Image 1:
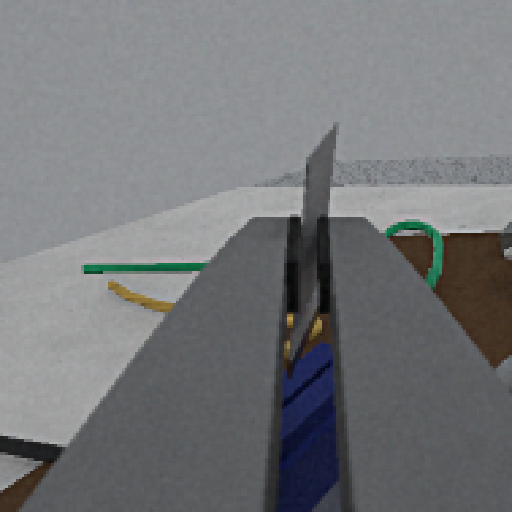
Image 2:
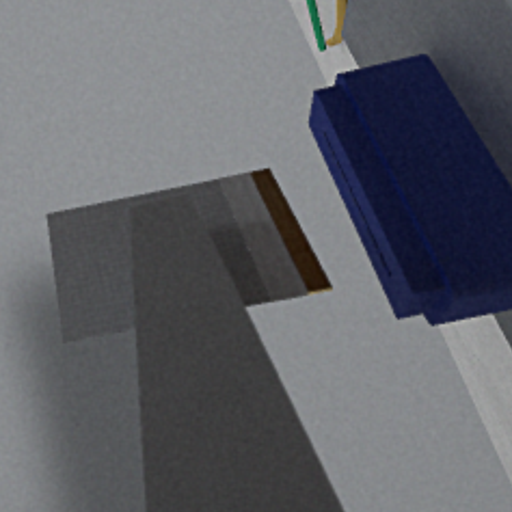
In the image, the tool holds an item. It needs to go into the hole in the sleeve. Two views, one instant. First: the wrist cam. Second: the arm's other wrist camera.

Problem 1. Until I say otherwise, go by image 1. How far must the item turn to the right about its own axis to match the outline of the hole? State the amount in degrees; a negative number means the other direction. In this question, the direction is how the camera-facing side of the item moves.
-17
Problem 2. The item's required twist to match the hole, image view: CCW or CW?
CW
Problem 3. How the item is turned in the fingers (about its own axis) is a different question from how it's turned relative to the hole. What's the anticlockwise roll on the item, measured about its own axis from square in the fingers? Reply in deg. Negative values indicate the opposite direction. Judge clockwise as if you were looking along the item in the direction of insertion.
-12
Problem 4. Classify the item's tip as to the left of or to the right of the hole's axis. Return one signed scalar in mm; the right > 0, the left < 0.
-0.3
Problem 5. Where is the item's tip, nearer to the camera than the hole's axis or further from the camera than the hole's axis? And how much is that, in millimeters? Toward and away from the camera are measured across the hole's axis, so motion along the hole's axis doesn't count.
Nearer, 3.1 mm
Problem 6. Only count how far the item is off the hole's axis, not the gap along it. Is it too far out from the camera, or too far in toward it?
Too far in toward the camera, 3.1 mm.
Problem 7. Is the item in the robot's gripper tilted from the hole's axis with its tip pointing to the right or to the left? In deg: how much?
Left, 3°
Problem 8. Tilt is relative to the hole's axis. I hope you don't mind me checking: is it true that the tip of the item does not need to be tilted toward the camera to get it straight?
No
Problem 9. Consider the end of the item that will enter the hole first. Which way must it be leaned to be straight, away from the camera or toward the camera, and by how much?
Toward the camera, 2°
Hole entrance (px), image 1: [303, 386]
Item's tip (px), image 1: [303, 345]
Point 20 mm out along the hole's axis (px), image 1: [307, 298]
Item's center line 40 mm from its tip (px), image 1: [322, 156]
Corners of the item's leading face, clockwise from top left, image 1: [315, 316], [318, 317], [290, 378], [287, 378]
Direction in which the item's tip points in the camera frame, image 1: [-0.08, 0.94, 0.33]
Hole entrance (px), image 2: [353, 197]
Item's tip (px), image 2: [298, 223]
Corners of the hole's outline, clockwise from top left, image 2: [322, 128], [390, 273], [388, 276], [321, 132]
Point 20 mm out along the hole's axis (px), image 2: [241, 222]
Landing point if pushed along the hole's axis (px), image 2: [361, 209]
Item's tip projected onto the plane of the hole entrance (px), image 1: [301, 393]
